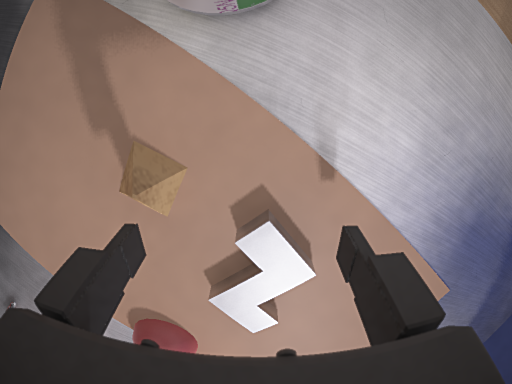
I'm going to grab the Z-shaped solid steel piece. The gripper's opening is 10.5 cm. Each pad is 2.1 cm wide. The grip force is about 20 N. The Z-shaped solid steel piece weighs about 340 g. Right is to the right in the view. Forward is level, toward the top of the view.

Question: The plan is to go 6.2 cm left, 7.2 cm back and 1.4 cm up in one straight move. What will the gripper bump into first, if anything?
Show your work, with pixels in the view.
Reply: Path of the gripper's tip: [237, 243] to [152, 334]
Height above the table: 2.8 cm to 4.2 cm
Nothing is in the way.
Answer: Nothing
